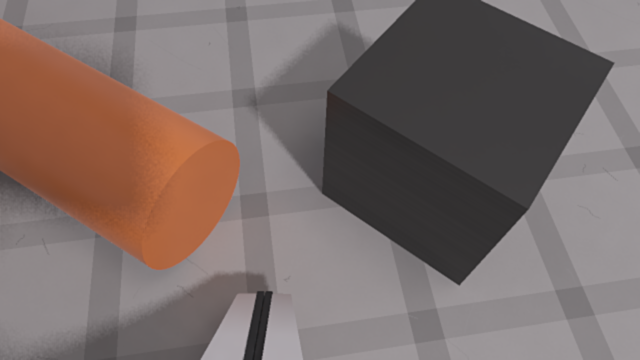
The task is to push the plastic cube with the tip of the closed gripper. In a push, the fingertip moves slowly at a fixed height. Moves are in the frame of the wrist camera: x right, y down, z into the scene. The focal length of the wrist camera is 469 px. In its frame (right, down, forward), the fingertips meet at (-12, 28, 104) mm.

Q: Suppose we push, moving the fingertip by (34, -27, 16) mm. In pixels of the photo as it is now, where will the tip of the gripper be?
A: (407, 185)

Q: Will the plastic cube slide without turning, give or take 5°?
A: Yes
